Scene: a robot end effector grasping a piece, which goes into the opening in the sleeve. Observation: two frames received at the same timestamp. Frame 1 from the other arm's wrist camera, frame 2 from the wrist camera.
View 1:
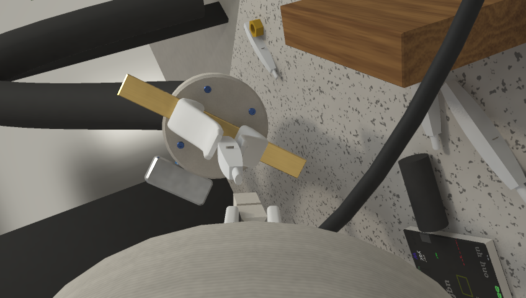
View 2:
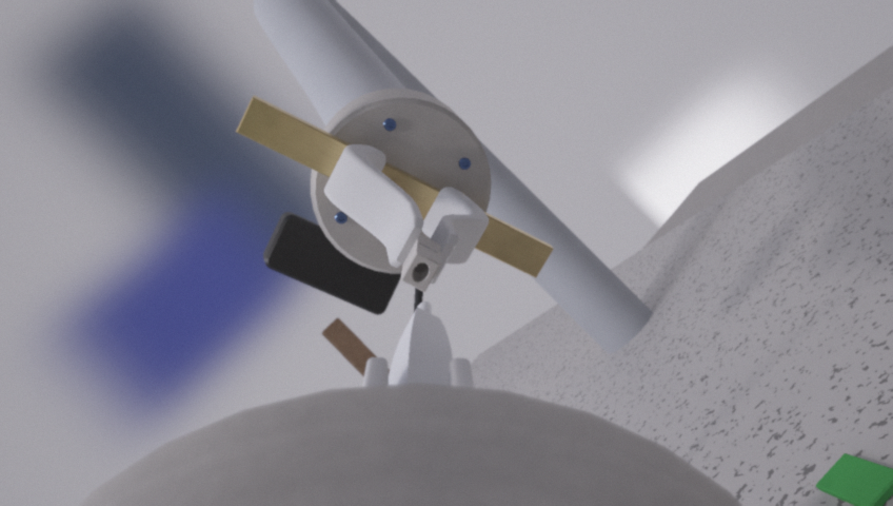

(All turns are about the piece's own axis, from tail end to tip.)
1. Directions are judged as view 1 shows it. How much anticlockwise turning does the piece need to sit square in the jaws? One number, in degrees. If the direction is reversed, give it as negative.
-27
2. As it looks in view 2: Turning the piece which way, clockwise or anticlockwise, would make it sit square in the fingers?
Anticlockwise
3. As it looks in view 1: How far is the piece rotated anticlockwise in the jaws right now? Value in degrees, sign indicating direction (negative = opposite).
27
